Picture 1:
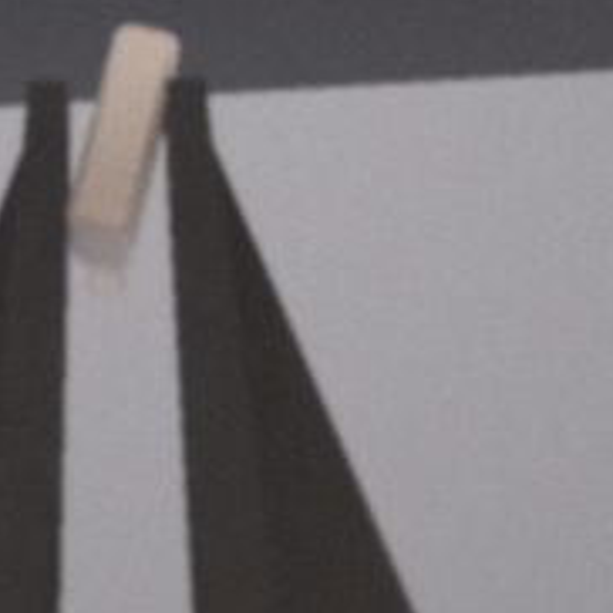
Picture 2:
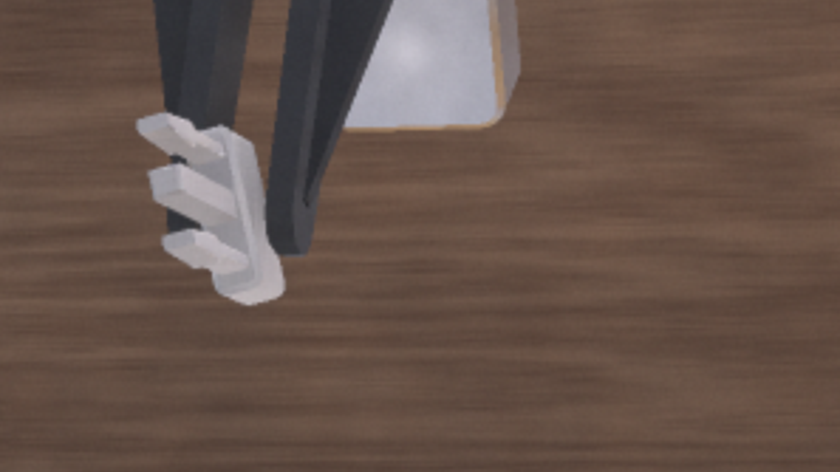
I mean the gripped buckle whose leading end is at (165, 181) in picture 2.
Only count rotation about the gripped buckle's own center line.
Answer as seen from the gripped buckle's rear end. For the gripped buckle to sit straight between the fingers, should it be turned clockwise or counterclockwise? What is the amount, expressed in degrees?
15° counterclockwise

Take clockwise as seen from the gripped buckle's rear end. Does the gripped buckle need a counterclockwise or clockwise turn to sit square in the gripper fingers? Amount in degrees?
15° counterclockwise
